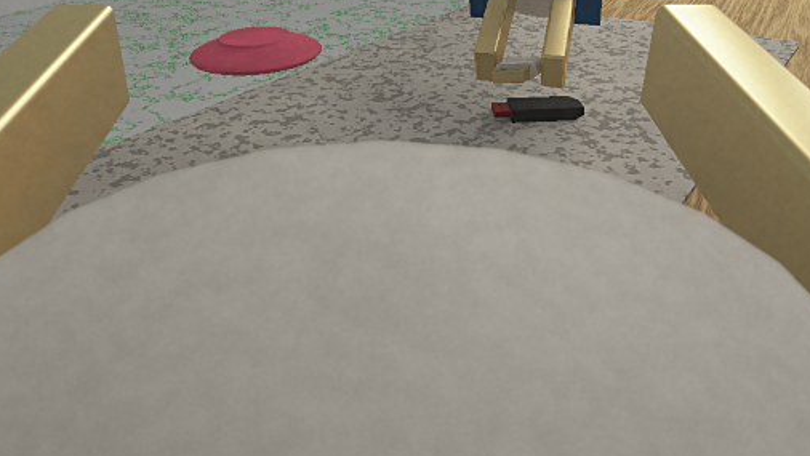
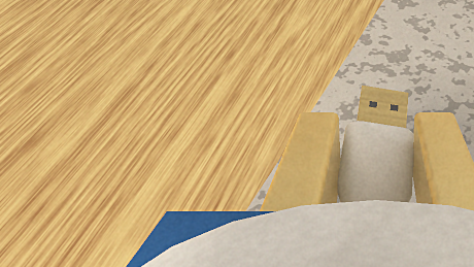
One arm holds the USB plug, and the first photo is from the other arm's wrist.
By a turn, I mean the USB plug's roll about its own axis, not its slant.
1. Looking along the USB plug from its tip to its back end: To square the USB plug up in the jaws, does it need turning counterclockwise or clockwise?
Clockwise
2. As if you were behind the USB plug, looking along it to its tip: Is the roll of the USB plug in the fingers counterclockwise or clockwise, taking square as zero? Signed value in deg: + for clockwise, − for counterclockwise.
8.2
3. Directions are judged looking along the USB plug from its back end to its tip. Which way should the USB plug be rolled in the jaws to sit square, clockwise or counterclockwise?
Counterclockwise
